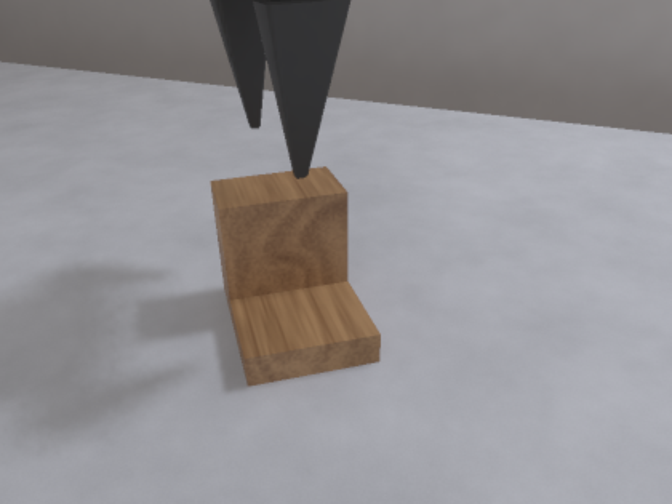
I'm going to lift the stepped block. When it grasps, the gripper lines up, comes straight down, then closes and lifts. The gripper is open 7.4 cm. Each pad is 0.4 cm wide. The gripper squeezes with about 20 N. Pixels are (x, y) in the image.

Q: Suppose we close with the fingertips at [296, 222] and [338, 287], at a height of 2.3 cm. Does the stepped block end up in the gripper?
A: Yes.
